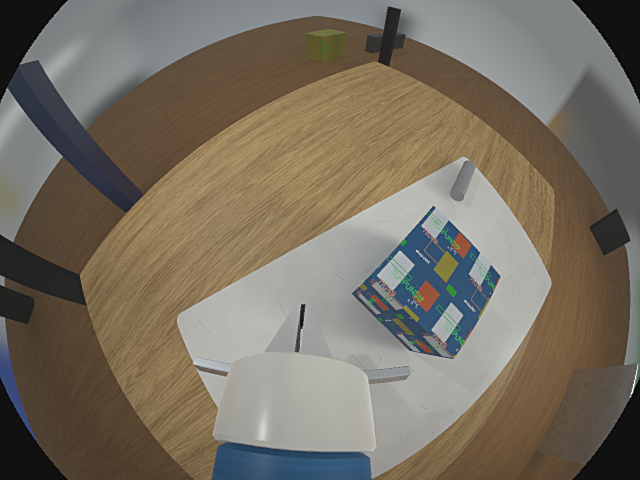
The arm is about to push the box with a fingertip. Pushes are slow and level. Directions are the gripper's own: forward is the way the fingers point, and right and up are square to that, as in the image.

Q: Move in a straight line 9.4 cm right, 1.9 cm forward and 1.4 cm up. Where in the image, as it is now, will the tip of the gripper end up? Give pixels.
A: (421, 276)

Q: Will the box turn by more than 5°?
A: Yes
